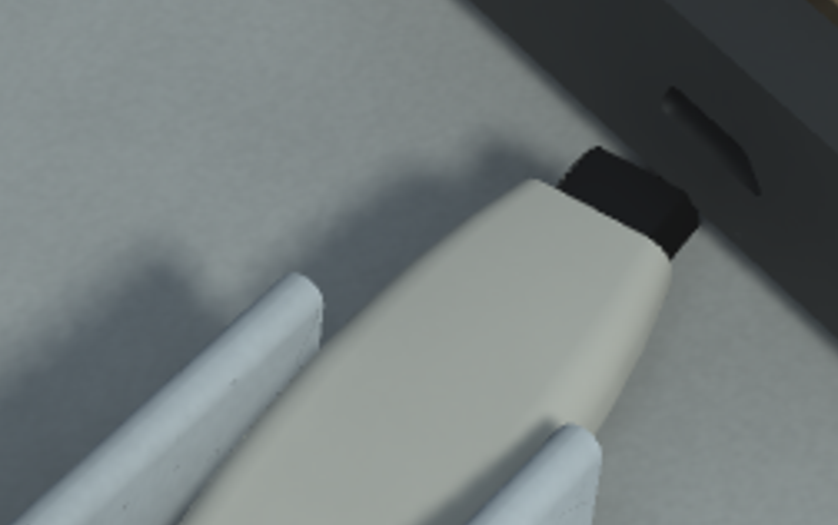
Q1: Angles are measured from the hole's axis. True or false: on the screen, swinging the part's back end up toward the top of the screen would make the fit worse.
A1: False

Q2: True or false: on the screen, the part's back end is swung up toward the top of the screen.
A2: False

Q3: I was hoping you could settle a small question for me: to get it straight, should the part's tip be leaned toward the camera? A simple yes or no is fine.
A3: Yes

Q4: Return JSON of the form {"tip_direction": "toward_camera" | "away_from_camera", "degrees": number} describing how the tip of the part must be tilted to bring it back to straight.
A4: {"tip_direction": "toward_camera", "degrees": 10}

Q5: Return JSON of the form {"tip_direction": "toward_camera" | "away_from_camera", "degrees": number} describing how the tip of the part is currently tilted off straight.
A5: {"tip_direction": "away_from_camera", "degrees": 10}

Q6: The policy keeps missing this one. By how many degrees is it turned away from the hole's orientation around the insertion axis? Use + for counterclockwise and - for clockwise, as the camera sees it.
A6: -7°

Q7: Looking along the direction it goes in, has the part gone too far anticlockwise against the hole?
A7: No

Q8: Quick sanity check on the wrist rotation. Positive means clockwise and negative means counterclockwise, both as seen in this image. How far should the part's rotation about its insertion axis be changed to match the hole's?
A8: -7°
